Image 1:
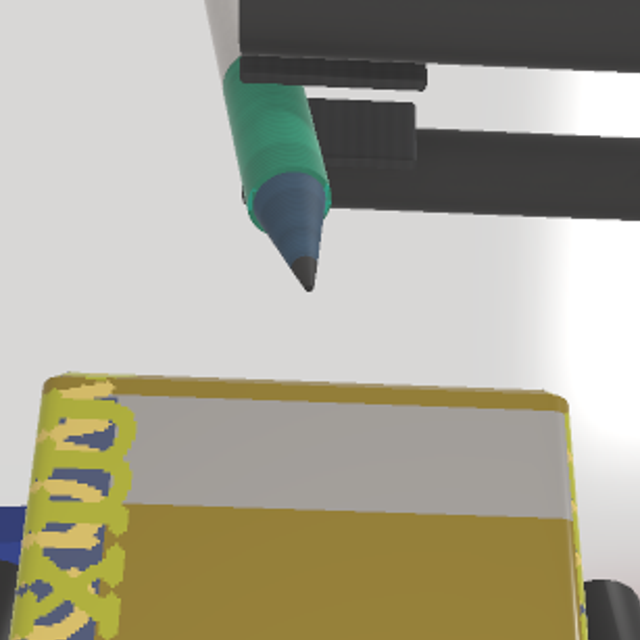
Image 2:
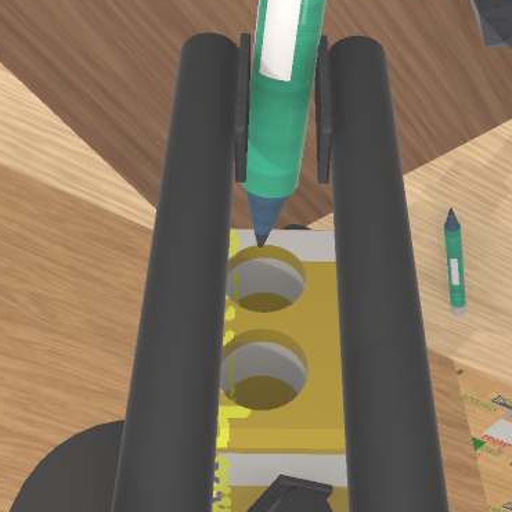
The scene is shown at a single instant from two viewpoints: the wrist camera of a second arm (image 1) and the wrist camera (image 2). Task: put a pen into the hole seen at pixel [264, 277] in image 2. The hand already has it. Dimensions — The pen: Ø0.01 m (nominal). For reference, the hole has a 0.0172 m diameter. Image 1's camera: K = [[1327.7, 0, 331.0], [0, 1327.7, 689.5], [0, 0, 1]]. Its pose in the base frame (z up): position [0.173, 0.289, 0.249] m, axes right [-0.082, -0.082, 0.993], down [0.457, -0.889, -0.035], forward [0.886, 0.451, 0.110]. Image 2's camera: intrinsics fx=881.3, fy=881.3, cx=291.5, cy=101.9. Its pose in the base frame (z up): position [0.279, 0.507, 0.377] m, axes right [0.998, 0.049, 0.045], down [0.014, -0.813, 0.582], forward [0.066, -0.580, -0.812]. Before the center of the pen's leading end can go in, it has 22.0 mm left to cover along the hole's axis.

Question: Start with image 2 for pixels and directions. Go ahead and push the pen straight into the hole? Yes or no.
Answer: No. Tilt the pen's rear end 5° left and 10° towards the camera, pivoting on its leading end. Shift the pen 10 mm away from the camera. Then slide it straight in.
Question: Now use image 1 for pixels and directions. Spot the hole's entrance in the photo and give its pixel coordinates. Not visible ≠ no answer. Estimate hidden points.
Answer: (206, 451)
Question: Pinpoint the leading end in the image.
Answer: (309, 288)
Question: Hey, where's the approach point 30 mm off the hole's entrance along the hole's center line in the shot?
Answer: (220, 235)
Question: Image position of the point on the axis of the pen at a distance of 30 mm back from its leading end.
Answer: (270, 119)
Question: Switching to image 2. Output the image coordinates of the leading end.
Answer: (260, 245)
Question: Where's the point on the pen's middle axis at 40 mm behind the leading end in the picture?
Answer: (286, 46)
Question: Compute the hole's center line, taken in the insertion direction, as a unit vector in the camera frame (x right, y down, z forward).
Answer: [-0.03, 0.76, 0.65]
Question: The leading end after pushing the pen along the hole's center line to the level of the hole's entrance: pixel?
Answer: (259, 319)
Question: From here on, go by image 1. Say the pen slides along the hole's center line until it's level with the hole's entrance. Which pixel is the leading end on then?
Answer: (305, 451)
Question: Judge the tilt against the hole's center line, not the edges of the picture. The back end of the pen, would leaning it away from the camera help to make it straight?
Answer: No
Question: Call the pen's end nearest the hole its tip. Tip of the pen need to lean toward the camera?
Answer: No
